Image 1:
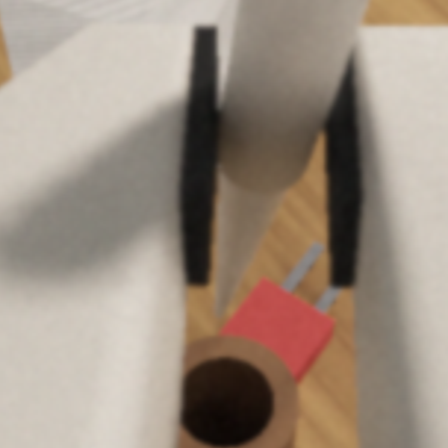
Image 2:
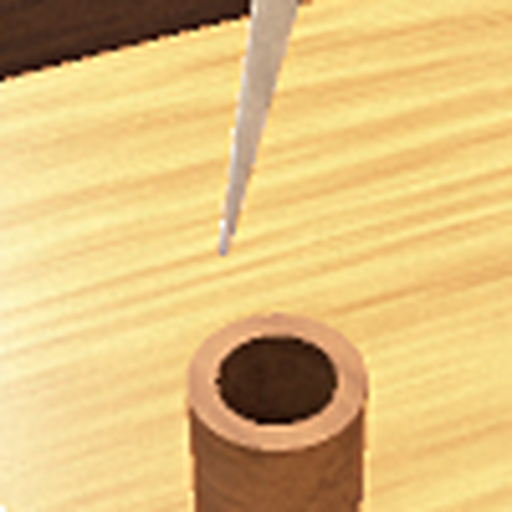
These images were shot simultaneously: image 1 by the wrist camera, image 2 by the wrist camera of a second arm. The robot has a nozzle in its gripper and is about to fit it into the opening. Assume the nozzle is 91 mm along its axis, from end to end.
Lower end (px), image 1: [219, 312]
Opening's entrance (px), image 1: [224, 402]
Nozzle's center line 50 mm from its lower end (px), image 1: [259, 161]
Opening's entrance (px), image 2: [277, 379]
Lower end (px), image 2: [223, 252]
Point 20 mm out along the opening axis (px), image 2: [275, 242]
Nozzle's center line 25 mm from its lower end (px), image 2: [266, 47]
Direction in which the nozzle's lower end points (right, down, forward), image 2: [-0.16, 0.65, 0.74]
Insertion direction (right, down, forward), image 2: [0.02, 0.63, 0.78]
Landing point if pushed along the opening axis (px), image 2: [228, 372]
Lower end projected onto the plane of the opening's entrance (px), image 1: [222, 365]

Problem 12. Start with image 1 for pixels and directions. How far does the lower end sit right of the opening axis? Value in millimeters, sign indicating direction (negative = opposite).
0.0

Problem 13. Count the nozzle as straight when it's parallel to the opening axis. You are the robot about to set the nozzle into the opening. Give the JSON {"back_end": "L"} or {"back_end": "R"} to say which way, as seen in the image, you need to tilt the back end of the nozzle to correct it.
{"back_end": "L"}

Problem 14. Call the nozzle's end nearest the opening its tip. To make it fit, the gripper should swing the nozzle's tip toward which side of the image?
Right

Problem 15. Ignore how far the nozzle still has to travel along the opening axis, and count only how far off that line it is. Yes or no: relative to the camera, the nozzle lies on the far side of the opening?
Yes

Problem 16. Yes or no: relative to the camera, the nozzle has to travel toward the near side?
Yes

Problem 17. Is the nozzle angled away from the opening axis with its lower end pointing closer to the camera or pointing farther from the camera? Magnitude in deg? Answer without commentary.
Farther, 10 degrees

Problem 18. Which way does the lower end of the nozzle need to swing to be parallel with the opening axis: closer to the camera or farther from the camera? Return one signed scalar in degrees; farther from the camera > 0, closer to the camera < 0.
-10

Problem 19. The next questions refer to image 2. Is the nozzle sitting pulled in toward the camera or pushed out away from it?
Pushed out away from the camera, 1.1 mm.

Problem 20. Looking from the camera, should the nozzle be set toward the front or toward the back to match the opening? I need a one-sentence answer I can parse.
It should be set toward the front.
